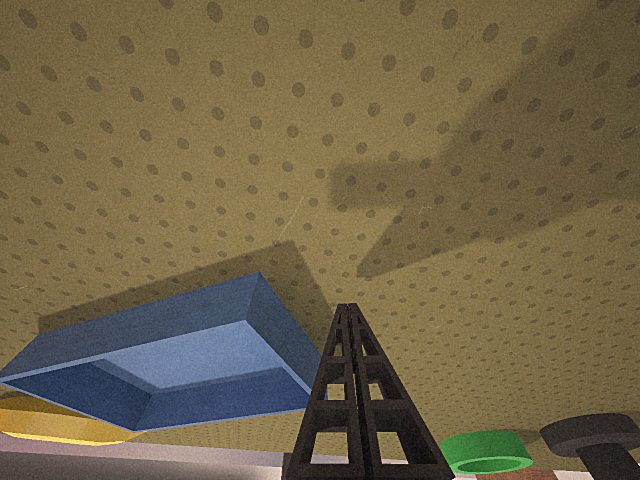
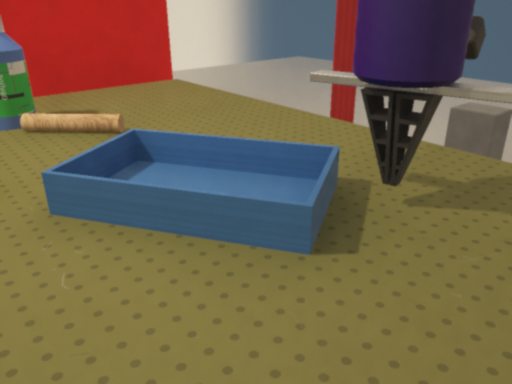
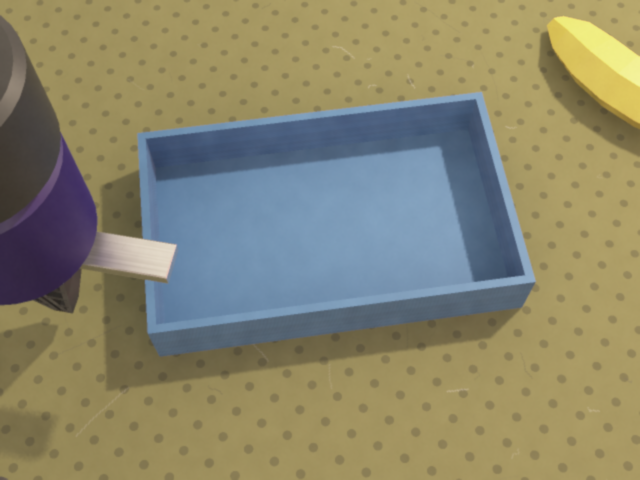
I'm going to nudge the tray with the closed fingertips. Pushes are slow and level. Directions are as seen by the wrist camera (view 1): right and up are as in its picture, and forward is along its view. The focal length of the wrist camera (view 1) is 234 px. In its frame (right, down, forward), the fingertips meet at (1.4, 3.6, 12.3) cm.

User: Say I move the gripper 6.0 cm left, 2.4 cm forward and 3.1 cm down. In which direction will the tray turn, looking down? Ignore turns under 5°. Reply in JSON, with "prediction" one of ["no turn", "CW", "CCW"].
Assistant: {"prediction": "no turn"}

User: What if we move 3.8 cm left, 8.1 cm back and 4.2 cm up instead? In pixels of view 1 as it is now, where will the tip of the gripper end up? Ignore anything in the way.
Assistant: (187, 205)

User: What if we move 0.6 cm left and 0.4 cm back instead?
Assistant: (336, 310)
